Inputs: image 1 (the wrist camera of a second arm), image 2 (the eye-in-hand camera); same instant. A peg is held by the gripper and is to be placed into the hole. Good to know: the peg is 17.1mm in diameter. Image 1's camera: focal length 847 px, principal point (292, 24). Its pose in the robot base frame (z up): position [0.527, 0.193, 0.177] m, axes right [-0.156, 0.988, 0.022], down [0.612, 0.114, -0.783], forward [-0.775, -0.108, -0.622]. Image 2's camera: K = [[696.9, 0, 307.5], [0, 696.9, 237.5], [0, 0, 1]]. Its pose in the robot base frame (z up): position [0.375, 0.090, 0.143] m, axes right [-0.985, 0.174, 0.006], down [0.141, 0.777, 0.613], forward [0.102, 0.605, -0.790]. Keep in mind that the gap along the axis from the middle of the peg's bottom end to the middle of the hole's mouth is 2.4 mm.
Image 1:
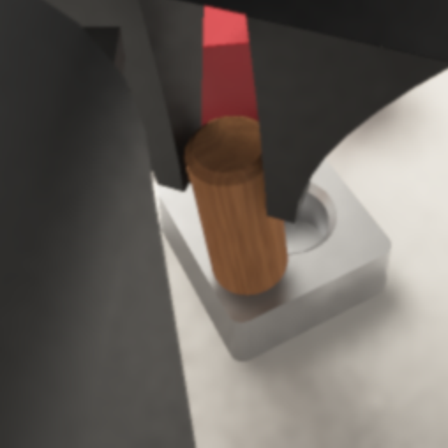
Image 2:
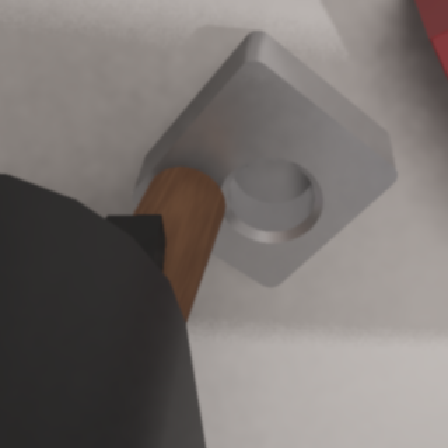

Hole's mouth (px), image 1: (288, 214)
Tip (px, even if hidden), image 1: (250, 264)
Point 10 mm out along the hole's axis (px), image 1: (289, 186)
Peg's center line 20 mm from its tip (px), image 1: (240, 210)
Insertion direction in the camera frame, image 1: [-0.02, 0.78, 0.62]
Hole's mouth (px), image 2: (271, 202)
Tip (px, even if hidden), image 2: (188, 197)
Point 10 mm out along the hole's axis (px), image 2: (269, 229)
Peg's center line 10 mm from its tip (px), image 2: (177, 222)
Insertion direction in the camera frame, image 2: [-0.01, -0.61, 0.79]
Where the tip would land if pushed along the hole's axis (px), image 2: (189, 191)
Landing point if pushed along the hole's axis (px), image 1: (250, 270)
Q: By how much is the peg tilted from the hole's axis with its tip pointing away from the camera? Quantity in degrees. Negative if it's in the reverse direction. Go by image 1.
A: 4
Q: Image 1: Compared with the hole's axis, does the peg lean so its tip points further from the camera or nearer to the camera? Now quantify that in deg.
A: Further, 4 degrees
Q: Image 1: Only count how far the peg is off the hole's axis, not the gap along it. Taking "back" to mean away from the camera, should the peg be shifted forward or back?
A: back
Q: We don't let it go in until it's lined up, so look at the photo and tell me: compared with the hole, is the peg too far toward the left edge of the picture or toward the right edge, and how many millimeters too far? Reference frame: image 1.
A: Toward the left edge, 8.7 mm
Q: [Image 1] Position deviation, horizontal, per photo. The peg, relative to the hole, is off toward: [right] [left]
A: Left
